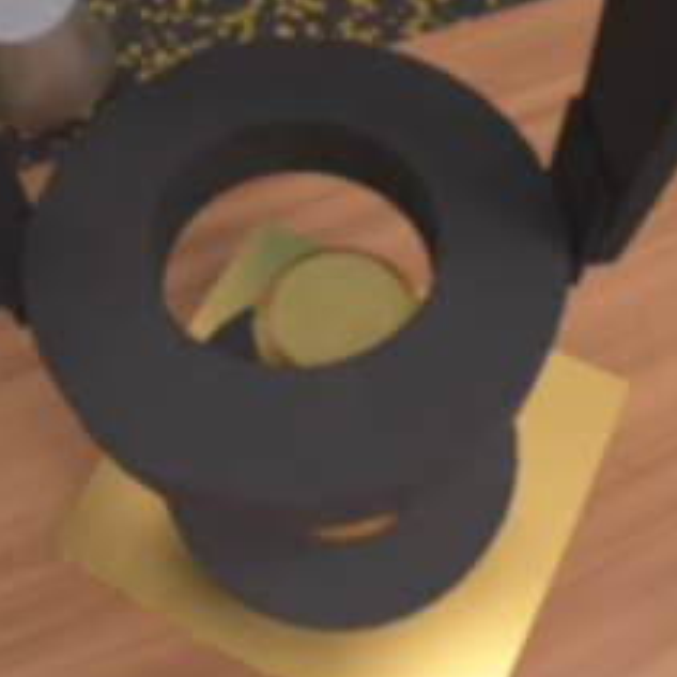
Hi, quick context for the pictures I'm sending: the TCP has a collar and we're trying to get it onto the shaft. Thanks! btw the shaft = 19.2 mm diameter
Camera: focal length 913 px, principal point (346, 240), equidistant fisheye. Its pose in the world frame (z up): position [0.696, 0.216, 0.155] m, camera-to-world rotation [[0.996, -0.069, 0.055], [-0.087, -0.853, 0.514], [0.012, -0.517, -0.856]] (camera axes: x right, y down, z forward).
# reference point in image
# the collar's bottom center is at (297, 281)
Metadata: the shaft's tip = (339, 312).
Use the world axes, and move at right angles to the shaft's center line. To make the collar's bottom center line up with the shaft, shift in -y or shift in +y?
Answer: -y
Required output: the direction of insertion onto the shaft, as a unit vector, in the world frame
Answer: [0.00, 0.00, -1.00]
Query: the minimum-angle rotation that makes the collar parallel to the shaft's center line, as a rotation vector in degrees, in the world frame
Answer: [2, 0, 0]
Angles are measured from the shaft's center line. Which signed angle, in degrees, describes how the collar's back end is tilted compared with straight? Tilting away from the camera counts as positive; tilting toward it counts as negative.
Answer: +2°
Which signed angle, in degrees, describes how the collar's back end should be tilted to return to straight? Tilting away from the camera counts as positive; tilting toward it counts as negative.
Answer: -2°
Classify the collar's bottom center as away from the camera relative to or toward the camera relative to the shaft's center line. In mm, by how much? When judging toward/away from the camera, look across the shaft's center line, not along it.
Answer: away, 4 mm
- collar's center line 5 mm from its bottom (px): (295, 257)
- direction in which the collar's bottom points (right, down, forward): [-0.01, 0.54, 0.84]
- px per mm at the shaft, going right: 9.1
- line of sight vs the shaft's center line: 27 degrees
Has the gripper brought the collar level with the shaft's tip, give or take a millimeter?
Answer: yes
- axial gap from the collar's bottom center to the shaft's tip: 1 mm
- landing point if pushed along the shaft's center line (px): (297, 285)
